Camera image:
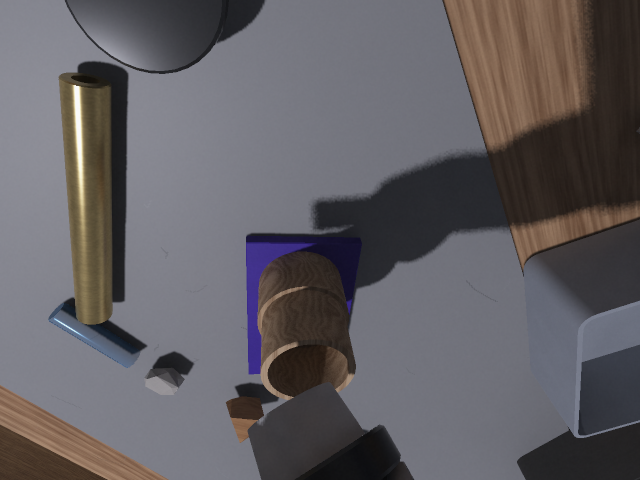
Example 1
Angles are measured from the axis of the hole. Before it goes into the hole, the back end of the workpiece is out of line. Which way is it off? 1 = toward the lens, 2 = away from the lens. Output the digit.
2
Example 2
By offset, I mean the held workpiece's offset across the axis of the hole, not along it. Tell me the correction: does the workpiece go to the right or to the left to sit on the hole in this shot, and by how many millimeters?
To the right, 7.2 millimeters
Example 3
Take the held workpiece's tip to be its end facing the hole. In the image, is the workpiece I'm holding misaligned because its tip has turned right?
No
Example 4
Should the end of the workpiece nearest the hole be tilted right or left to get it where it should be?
right
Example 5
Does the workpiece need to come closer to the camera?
No.
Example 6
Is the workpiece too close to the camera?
Yes.
